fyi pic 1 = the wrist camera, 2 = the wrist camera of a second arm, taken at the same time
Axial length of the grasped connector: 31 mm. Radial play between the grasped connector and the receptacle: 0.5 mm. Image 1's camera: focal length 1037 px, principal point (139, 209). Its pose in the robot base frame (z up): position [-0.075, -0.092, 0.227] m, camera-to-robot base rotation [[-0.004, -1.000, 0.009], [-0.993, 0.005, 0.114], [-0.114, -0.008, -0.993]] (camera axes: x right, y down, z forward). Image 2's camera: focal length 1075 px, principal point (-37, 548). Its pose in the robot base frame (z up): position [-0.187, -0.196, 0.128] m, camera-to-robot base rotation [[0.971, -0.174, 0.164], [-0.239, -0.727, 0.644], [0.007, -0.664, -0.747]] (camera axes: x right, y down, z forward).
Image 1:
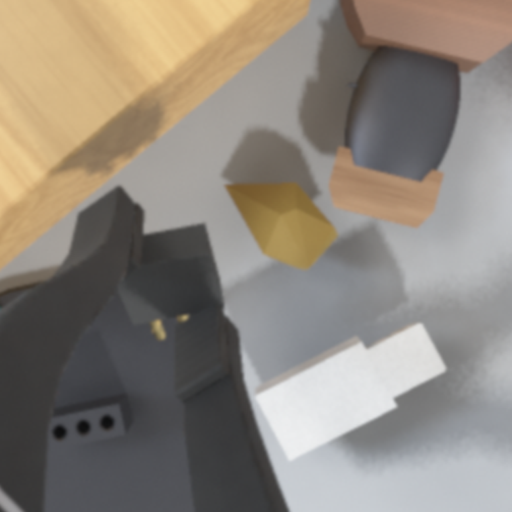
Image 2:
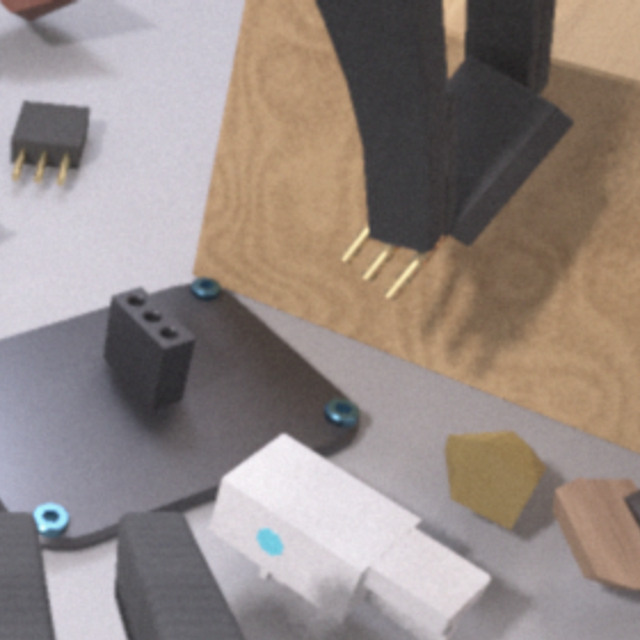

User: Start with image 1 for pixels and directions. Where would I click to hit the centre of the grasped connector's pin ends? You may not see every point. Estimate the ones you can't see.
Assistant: (187, 330)

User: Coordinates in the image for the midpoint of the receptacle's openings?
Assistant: (83, 427)

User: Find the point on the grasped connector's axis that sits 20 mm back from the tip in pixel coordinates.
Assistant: (168, 278)

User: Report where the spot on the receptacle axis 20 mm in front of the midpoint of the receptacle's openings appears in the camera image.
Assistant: (65, 449)

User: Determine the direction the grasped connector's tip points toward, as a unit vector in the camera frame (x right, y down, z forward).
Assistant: [0.19, 0.54, 0.82]

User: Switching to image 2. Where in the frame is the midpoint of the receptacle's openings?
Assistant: (152, 316)

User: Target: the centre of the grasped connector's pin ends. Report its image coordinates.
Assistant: (366, 278)

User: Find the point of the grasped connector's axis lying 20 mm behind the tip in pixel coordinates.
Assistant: (464, 157)

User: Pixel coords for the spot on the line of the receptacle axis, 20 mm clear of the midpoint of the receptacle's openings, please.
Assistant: (170, 211)

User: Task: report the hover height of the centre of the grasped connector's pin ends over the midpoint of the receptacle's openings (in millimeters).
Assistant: 19

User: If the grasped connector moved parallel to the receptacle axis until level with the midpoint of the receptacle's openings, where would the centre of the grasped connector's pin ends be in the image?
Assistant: (332, 380)

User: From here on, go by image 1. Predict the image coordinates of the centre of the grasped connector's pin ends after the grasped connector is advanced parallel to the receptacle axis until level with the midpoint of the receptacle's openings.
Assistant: (193, 320)

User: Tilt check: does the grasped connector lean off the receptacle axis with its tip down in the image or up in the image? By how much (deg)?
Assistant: 32 degrees down

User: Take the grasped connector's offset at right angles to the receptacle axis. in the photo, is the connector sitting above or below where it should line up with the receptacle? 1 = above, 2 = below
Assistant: 1

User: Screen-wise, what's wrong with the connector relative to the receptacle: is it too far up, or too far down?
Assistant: It's too far up on the screen.

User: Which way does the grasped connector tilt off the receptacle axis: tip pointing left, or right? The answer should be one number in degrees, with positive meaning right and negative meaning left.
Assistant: +6

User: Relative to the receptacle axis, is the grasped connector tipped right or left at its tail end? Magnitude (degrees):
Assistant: 6 degrees left

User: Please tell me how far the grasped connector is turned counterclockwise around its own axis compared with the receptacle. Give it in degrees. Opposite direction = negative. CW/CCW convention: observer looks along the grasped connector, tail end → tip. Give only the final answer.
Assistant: -2

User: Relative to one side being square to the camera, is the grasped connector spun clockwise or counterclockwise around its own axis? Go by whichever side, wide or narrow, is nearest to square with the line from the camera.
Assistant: clockwise
